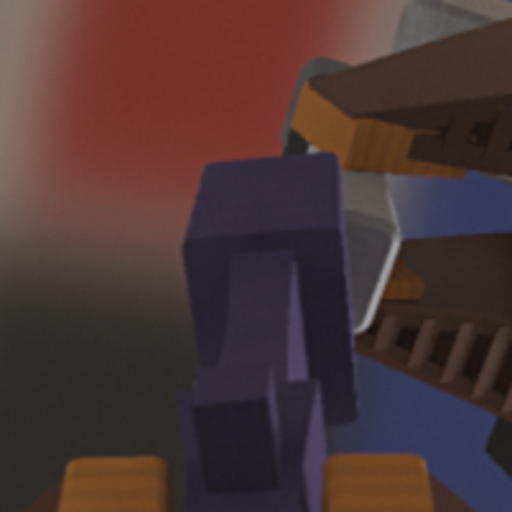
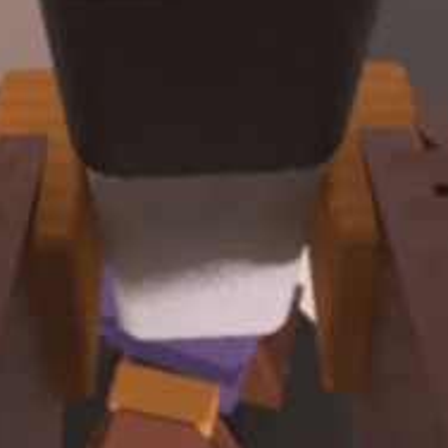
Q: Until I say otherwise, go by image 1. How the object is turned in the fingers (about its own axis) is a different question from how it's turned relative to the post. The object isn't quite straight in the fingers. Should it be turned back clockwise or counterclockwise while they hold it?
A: It should be turned back clockwise, 7 degrees.

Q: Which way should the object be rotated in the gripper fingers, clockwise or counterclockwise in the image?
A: Clockwise

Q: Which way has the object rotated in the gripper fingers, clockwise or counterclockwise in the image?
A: Counterclockwise

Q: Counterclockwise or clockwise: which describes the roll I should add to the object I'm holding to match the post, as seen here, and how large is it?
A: Clockwise, 22°.

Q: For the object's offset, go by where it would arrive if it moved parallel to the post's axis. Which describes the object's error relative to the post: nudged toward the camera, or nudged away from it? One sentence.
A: It's nudged toward the camera.

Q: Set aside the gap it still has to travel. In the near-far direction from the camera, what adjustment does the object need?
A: Move it farther from the camera.

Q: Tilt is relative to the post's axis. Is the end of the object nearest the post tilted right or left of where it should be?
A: right

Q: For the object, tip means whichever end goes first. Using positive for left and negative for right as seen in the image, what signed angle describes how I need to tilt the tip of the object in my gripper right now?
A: 2°

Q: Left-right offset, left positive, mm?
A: 7 mm

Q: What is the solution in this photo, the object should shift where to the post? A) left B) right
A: B
